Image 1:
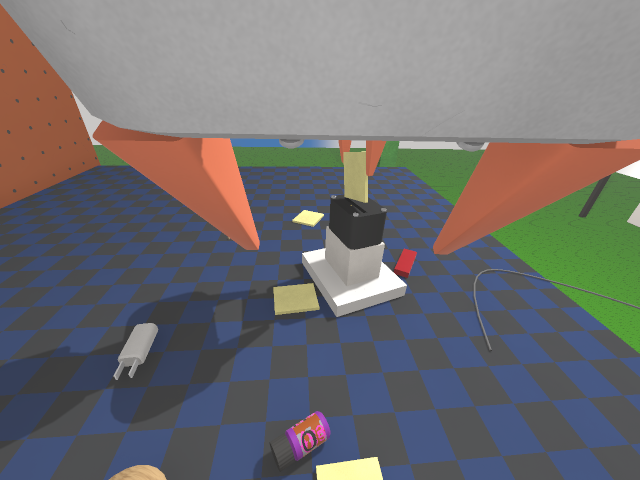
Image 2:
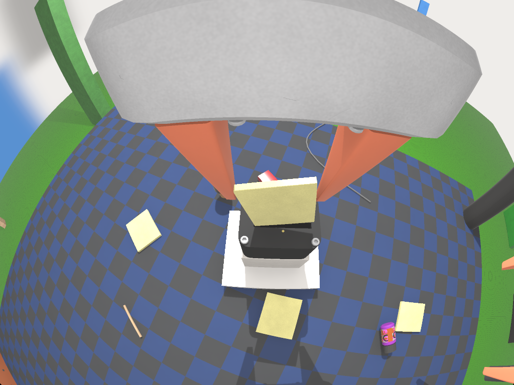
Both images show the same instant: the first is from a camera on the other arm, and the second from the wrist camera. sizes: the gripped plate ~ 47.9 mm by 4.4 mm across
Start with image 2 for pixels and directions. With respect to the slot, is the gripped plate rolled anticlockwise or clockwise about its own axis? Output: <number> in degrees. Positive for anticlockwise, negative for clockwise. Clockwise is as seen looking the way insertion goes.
1
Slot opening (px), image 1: (355, 204)
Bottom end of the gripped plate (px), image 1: (355, 199)
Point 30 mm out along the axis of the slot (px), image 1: (357, 181)
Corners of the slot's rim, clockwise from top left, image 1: (344, 198), (347, 197), (367, 212), (363, 212)
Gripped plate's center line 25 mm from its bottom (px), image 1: (355, 179)
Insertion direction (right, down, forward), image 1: [-0.03, 0.86, 0.51]
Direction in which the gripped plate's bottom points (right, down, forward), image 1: [0.06, 0.94, 0.33]
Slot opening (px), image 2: (283, 224)
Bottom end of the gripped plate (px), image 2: (284, 221)
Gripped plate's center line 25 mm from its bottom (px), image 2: (280, 208)
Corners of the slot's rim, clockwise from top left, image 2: (254, 220), (311, 222), (311, 228), (253, 226)
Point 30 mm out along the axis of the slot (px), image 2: (287, 209)
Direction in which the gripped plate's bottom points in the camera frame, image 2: [0.22, 0.50, 0.83]
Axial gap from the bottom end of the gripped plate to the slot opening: 7.2 mm
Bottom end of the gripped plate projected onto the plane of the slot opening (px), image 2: (283, 224)
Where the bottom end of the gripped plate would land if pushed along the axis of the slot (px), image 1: (355, 204)

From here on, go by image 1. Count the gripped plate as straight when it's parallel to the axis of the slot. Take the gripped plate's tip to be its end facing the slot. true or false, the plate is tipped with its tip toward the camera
true
